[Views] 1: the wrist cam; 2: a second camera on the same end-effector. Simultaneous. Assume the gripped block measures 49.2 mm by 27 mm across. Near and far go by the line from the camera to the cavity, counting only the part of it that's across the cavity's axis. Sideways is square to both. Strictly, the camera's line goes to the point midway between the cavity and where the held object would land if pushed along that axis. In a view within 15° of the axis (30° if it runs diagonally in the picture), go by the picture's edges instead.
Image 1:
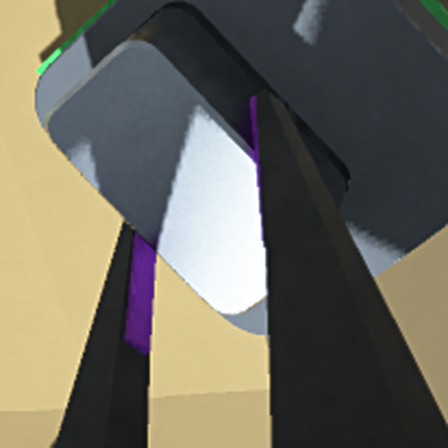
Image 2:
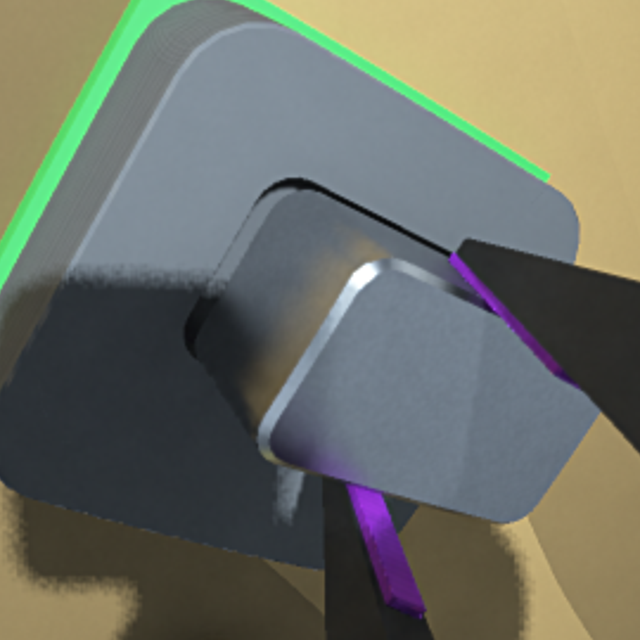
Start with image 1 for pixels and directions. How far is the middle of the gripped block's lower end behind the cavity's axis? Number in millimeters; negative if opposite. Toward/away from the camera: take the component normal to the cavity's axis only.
0

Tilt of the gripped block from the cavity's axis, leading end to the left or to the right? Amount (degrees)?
0 deg

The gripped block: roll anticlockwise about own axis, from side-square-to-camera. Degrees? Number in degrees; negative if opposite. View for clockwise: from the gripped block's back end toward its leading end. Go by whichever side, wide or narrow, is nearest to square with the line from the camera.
-16

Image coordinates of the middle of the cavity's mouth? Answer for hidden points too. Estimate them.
(219,132)

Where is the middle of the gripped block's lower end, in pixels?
(216,136)

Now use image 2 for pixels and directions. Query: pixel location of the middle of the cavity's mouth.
(365,320)

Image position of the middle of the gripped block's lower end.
(373,328)

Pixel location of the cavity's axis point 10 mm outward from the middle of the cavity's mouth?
(400,354)

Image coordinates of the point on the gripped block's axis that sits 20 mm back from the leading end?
(449,402)

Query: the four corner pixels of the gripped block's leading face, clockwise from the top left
(288,184), (527,303), (438,441), (188,353)

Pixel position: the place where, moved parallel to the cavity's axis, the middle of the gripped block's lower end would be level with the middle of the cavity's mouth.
(365,320)

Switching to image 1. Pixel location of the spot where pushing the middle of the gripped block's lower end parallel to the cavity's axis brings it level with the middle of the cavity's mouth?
(219,132)
